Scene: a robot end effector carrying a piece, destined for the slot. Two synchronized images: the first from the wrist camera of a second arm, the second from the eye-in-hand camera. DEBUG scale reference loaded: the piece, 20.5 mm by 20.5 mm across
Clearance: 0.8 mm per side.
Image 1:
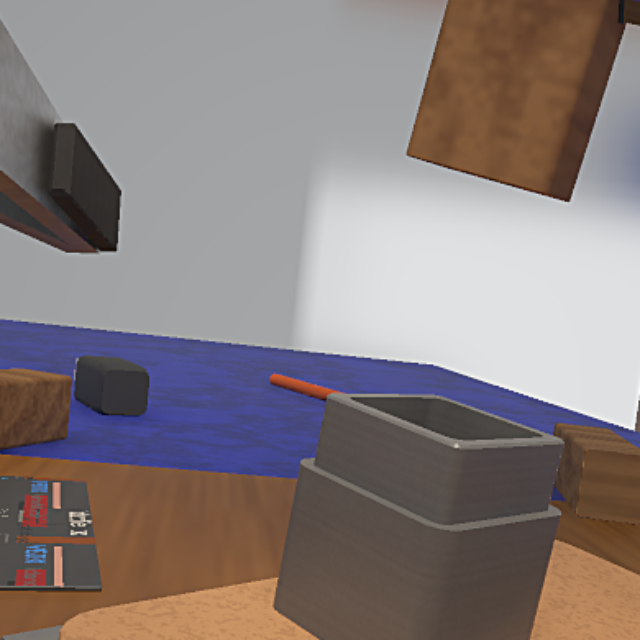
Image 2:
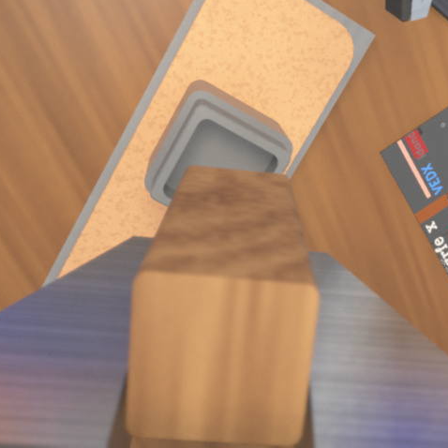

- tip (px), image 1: (491, 180)
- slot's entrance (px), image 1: (446, 416)
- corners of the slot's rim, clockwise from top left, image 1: (343, 396), (438, 397), (549, 437), (457, 441)
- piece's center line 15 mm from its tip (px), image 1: (522, 72)
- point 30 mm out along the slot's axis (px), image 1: (491, 215)
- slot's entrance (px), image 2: (221, 176)
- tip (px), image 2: (233, 219)
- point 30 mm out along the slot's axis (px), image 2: (227, 213)
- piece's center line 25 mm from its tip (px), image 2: (230, 261)
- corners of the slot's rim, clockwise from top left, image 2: (202, 115), (281, 159), (238, 233), (159, 193)
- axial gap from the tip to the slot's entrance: 34.8 mm
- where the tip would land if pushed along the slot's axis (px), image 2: (225, 175)
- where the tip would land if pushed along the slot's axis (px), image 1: (439, 415)

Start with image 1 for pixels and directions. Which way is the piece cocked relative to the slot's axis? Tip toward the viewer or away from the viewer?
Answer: away

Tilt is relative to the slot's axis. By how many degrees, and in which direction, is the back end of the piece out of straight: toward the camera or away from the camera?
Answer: 3°, toward the camera

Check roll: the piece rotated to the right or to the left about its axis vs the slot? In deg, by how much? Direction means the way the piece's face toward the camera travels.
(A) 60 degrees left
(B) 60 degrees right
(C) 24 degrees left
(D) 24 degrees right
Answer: D

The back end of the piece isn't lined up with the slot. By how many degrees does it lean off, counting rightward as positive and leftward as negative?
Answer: +4°
